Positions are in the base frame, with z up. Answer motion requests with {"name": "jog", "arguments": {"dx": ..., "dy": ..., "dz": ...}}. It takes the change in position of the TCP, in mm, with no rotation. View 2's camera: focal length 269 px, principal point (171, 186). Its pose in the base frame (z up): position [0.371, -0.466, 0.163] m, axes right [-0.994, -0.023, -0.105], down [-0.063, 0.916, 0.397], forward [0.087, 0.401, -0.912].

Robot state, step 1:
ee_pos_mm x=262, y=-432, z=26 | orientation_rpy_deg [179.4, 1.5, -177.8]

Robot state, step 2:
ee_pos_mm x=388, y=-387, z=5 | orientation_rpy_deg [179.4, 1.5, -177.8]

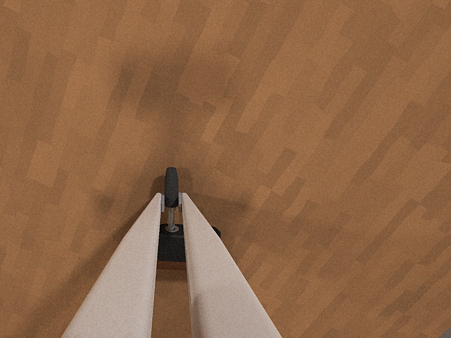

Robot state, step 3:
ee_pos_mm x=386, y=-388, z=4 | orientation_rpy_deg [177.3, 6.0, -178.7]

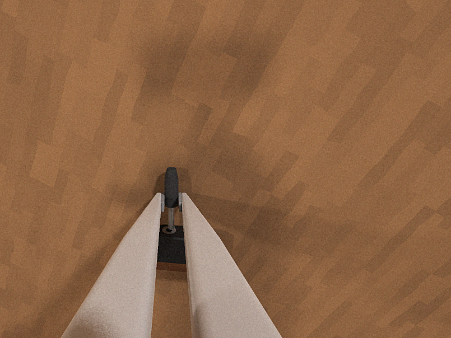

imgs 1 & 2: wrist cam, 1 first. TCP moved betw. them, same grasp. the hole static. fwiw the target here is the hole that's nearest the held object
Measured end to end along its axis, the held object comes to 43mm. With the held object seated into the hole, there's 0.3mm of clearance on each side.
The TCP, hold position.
{"name": "jog", "arguments": {"dx": 0, "dy": 0, "dz": 0}}
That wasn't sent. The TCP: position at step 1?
x=262, y=-432, z=26
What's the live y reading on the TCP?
-388
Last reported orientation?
[177.3, 6.0, -178.7]
